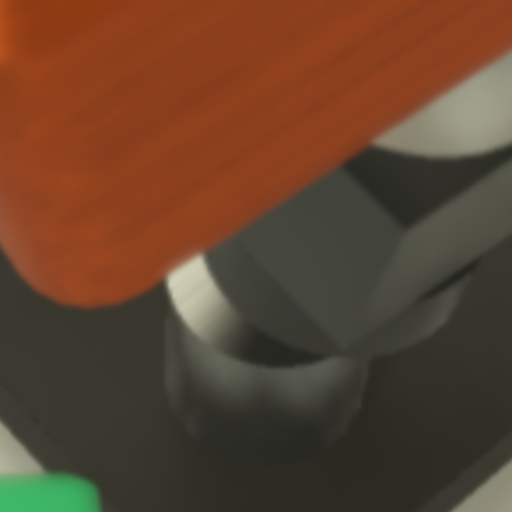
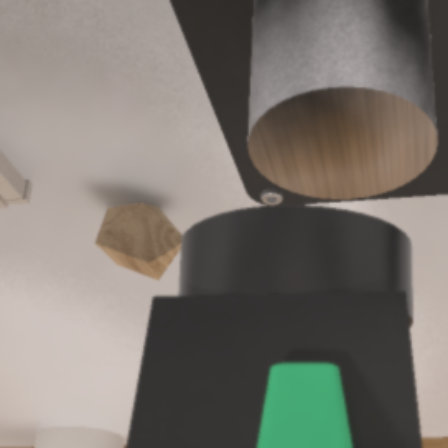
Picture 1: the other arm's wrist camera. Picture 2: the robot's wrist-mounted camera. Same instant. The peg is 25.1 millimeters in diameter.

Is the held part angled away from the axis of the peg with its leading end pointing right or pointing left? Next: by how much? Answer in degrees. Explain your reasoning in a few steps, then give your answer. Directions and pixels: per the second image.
Leading end at (296, 247)
10 mm back along its center line: (295, 322)
If it were straight, that would be at (295, 318)
The difference has a component of 0.8 px left
At about 7.99 px/mm, that's 0.8 / 7.99 = 0.1 mm
Its rear end leans asin(0.1 / 10) = 1° that way, so its leading end points right
So: right, 1 degree
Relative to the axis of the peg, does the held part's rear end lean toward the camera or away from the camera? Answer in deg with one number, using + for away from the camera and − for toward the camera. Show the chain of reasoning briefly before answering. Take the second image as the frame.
If it were straight, the held part would be seen about 62° from end-on
It's seen about 71° from end-on
Its rear end leans 71 - 62 = 9° away from the camera, so its leading end points toward the camera
So: 9
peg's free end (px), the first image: (277, 269)
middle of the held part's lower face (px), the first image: (332, 240)
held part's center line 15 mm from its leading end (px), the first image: (364, 158)
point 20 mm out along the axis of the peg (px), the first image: (288, 178)
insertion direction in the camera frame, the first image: [0.05, 0.50, 0.86]
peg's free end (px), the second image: (342, 149)
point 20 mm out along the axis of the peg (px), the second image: (344, 285)
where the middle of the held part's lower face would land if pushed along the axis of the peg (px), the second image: (297, 158)
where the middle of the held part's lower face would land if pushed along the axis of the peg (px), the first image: (322, 299)
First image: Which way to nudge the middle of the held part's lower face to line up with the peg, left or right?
left
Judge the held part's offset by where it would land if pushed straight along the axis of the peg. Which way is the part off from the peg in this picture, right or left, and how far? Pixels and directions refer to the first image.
Right, 5.6 mm
